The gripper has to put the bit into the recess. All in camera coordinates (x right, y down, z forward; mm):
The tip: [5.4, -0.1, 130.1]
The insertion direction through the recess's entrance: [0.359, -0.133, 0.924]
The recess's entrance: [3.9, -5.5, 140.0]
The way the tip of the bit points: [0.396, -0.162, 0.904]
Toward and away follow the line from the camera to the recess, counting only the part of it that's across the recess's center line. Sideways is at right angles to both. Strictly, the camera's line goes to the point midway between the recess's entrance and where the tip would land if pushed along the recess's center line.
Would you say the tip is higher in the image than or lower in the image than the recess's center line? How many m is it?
Lower, 0.006 m
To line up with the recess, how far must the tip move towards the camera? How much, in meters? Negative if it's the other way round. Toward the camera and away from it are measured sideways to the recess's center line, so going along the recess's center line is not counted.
-0.003
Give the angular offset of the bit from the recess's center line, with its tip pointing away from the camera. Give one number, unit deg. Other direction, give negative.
-2.8
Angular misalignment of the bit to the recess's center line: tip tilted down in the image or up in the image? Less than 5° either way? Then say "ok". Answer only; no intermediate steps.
ok
